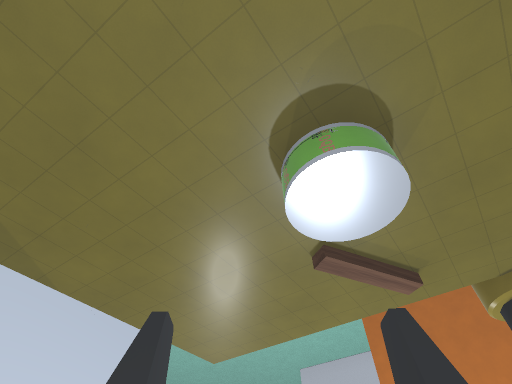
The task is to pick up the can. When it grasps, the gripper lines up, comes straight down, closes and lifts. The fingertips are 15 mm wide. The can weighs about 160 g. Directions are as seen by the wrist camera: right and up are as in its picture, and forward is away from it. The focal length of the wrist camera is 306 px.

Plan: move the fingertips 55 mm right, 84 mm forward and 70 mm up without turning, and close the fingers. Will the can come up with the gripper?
Yes

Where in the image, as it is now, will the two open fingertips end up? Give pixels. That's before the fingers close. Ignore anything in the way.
[283, 167] and [411, 166]

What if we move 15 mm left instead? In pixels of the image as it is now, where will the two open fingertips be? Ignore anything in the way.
[134, 317] and [348, 314]

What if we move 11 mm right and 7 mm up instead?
[196, 302] and [409, 300]

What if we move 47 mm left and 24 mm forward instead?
[90, 298] and [271, 296]
